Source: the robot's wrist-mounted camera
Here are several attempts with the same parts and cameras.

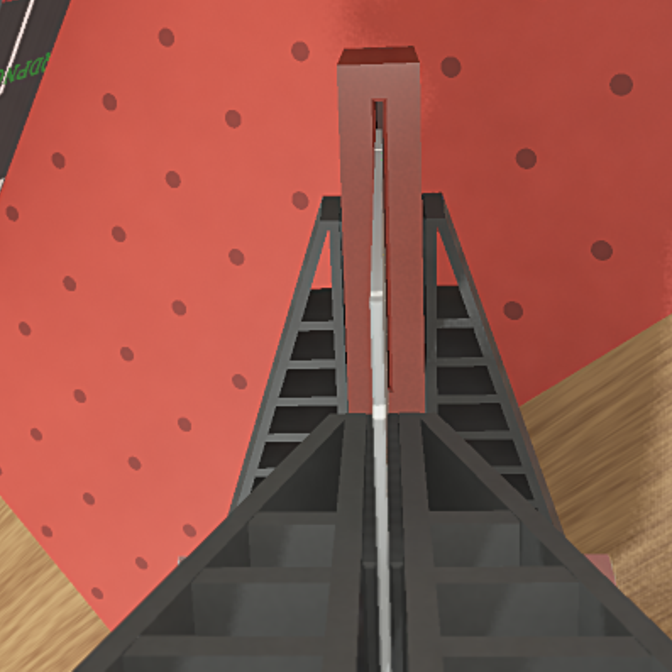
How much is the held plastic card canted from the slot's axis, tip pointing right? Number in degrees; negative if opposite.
0

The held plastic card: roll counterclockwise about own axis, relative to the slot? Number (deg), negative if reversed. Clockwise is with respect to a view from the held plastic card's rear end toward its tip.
0

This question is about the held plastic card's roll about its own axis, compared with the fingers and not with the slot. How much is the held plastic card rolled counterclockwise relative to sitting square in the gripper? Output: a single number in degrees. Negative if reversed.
0

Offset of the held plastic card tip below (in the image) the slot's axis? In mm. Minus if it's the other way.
0

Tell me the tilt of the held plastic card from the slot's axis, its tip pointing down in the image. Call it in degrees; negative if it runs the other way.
0

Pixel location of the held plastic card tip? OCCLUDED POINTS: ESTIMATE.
(383, 300)

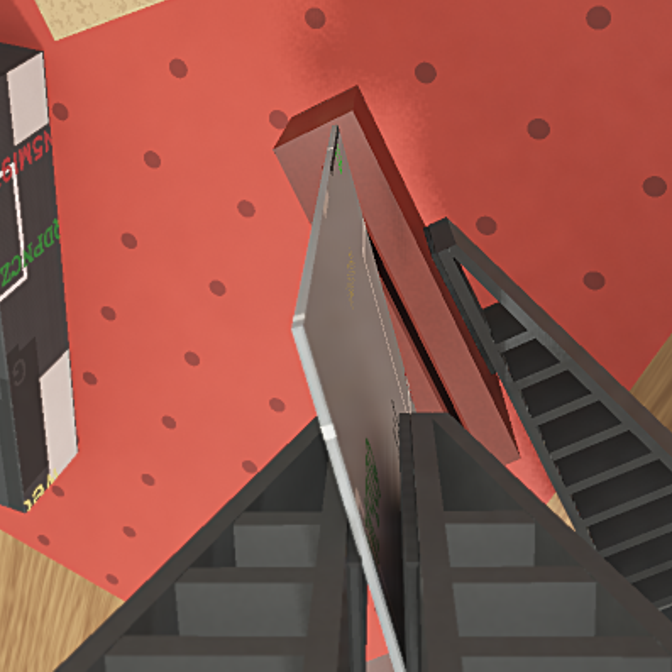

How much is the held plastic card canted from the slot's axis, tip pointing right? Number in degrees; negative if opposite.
0

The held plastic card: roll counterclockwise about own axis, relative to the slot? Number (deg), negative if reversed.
-11

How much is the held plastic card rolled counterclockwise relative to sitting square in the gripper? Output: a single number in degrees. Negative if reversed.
13

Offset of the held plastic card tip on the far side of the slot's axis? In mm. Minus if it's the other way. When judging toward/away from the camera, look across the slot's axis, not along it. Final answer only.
-7

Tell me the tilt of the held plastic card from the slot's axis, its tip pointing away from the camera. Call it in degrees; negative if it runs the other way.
-2

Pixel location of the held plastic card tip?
(380, 289)

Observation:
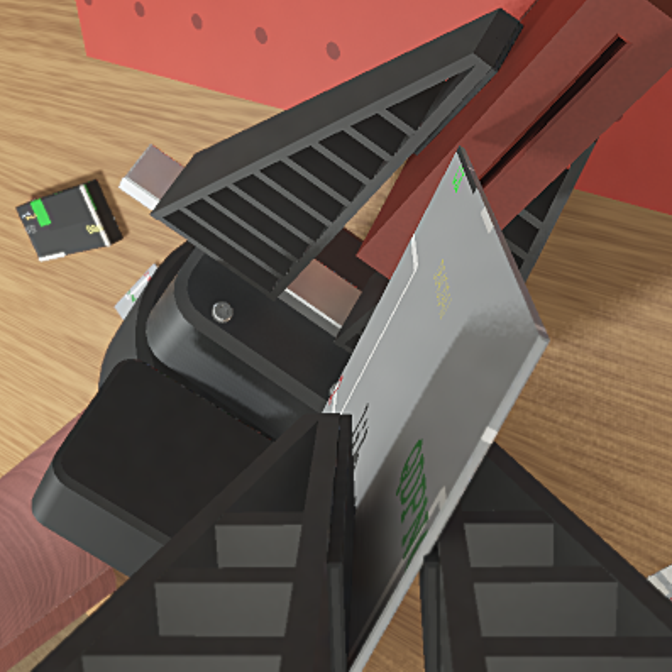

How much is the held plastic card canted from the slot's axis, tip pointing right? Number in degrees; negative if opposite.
-9

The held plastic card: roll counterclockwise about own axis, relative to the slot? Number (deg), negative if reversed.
10

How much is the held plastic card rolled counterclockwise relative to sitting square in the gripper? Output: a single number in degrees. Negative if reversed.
-27

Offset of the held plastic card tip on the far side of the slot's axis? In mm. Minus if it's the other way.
23

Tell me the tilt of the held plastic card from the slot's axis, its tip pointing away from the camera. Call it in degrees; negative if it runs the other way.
30

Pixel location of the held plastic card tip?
(382, 300)

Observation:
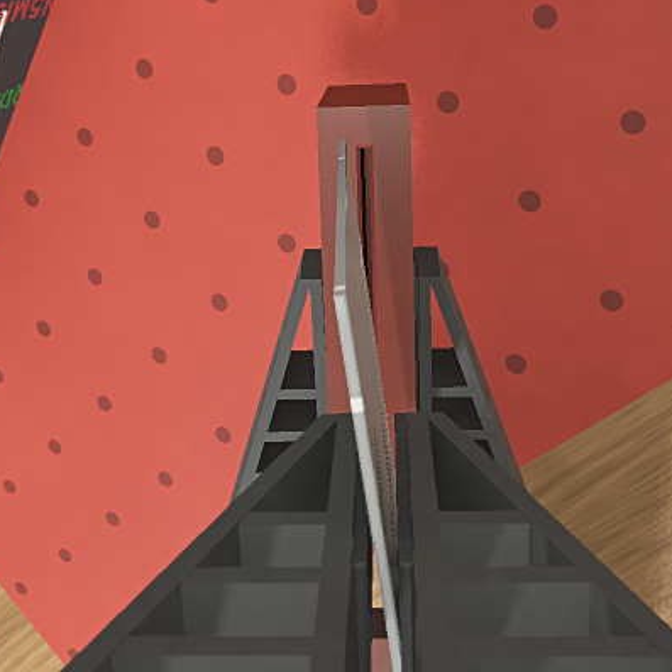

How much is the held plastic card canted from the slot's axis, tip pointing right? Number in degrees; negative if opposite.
-2

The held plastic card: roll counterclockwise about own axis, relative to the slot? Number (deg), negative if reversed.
7

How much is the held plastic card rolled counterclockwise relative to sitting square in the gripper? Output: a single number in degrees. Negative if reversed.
7

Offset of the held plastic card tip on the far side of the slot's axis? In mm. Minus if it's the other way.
-3

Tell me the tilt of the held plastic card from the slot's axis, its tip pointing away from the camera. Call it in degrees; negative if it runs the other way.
0

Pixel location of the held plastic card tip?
(367, 308)

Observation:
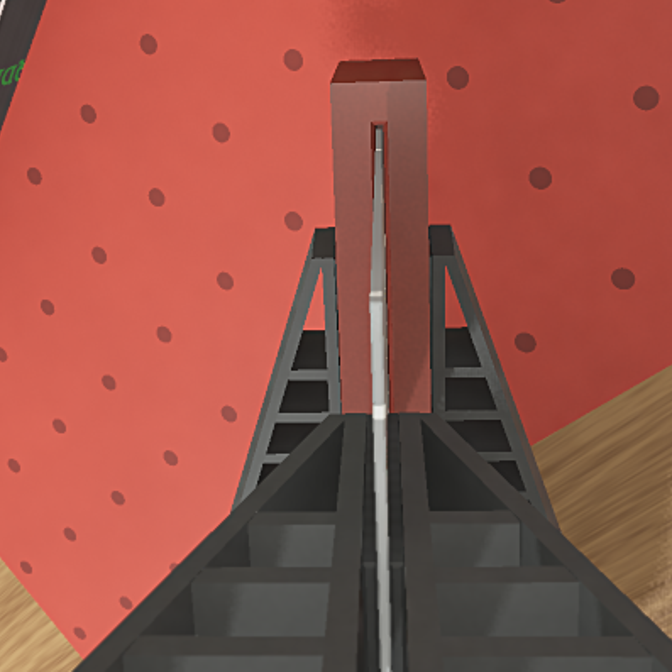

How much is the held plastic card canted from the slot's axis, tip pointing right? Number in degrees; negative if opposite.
0

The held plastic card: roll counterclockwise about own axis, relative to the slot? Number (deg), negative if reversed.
0

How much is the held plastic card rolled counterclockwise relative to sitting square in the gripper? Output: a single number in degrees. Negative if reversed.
0

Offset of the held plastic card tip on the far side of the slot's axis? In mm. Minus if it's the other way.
0

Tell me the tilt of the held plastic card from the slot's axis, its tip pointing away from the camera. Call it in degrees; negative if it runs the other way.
0

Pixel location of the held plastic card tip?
(383, 300)

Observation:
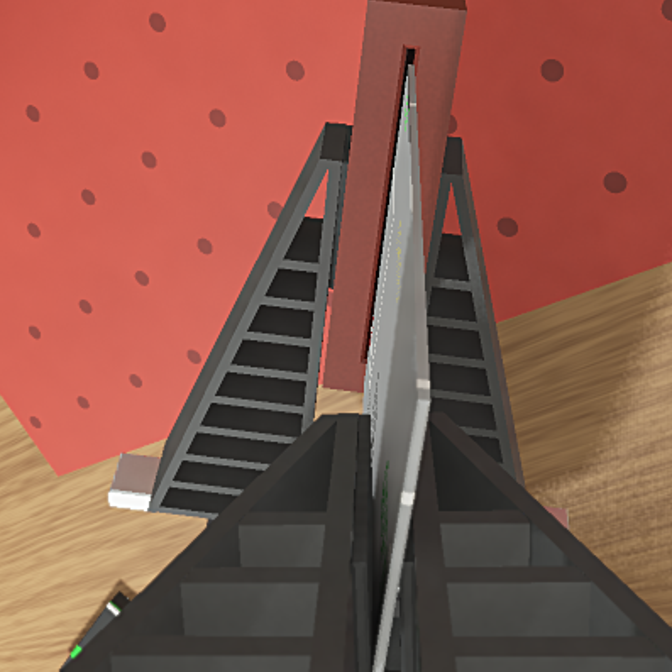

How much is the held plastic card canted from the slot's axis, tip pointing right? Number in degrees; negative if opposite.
0

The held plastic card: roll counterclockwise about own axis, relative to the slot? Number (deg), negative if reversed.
0

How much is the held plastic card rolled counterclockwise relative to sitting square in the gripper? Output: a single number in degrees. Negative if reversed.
-8

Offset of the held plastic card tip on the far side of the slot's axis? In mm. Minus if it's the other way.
0

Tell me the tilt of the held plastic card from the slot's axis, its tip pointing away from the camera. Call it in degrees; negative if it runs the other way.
0

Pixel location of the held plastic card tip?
(387, 235)

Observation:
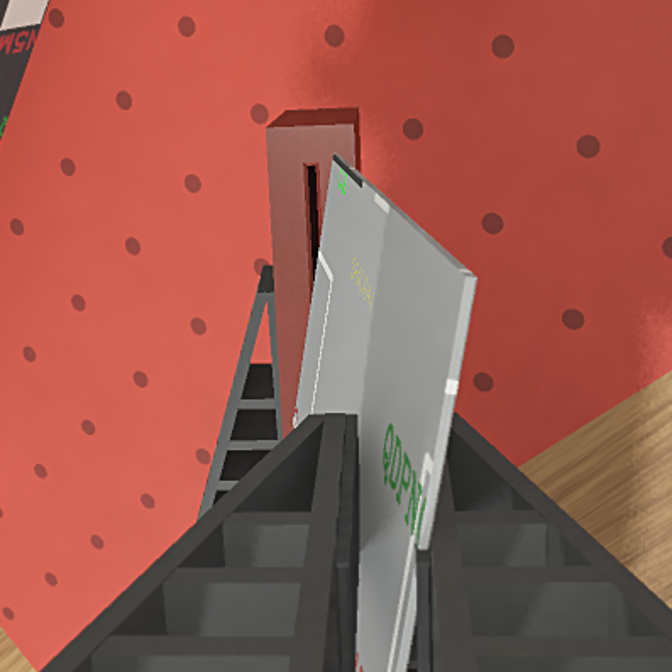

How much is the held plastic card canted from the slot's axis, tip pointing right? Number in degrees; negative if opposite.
-9

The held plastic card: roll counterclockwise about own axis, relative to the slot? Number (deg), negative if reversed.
-11

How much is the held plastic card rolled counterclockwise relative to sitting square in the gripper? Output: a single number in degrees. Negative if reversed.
-10

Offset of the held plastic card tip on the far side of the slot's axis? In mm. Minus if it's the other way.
-4

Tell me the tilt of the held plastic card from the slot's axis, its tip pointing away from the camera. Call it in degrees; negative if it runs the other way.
2

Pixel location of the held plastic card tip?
(310, 322)

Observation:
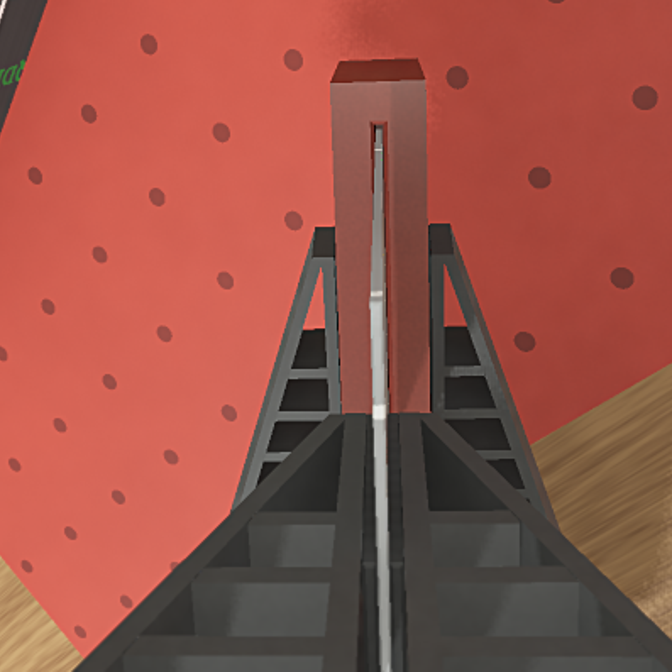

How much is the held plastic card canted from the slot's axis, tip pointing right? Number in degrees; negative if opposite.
0

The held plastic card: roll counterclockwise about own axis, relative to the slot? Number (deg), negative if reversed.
0

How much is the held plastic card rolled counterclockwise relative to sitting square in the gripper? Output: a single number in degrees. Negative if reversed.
0

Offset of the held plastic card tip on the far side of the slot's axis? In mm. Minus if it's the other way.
0

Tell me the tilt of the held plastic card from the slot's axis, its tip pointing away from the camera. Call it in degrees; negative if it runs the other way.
0

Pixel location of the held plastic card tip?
(383, 300)
